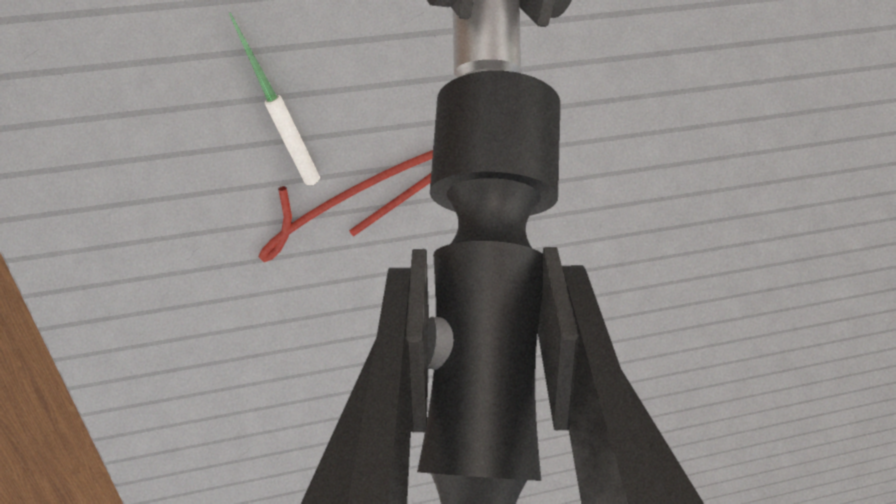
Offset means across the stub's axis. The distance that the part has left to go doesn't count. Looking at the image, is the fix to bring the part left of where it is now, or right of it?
The fix is to bring it left.

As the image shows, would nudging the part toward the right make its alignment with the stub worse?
Yes

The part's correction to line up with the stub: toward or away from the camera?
Away

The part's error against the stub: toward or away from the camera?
Toward

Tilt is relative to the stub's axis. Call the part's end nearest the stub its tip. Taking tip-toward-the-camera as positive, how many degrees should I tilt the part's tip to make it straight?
9 degrees

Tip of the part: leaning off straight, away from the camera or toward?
Away

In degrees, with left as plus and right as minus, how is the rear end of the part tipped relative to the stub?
+4°

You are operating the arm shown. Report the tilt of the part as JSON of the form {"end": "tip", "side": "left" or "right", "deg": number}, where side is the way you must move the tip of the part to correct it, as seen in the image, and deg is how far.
{"end": "tip", "side": "left", "deg": 4}
